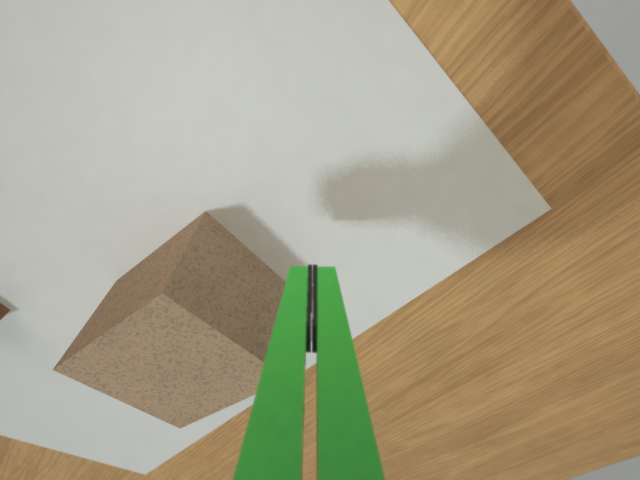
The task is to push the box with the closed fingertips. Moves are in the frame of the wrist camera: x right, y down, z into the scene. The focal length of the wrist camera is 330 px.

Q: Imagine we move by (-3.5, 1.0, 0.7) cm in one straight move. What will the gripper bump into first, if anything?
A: The box

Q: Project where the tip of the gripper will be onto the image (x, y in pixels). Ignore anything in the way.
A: (220, 303)
